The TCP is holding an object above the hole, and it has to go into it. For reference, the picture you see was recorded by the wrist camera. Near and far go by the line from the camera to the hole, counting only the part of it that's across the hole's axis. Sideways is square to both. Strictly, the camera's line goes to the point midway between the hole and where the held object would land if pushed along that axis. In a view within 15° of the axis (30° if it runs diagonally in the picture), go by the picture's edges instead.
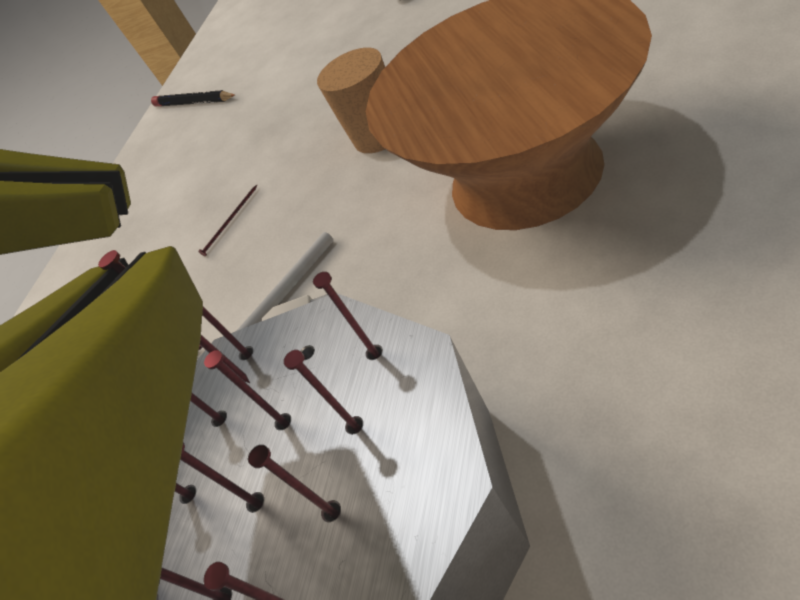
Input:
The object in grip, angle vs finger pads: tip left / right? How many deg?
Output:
8° right

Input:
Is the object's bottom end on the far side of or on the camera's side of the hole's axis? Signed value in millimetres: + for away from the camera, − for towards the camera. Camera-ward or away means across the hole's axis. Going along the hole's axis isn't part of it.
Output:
-7

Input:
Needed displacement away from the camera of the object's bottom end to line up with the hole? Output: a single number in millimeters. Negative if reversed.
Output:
7

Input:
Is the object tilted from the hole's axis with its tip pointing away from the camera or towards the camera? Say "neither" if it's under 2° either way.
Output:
towards

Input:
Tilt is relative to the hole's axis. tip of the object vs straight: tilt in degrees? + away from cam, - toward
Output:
-3°

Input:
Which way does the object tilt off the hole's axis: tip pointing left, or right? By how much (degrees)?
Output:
1° right

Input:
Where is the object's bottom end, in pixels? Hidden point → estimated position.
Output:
(249, 382)

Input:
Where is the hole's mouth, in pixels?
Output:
(306, 352)

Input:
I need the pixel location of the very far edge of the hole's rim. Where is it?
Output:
(302, 349)

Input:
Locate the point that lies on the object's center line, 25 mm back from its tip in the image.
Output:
(190, 330)

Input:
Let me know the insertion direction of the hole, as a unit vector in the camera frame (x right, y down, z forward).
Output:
[0.35, 0.59, 0.73]

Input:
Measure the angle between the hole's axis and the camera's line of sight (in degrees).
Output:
44

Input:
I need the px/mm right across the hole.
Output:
3.4

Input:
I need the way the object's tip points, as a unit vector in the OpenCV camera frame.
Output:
[0.40, 0.60, 0.69]

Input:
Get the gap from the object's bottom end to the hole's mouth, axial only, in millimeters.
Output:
14

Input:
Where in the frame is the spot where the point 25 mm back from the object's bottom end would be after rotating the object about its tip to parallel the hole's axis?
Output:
(194, 331)

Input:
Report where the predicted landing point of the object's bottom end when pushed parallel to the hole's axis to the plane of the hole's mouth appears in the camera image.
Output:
(275, 406)
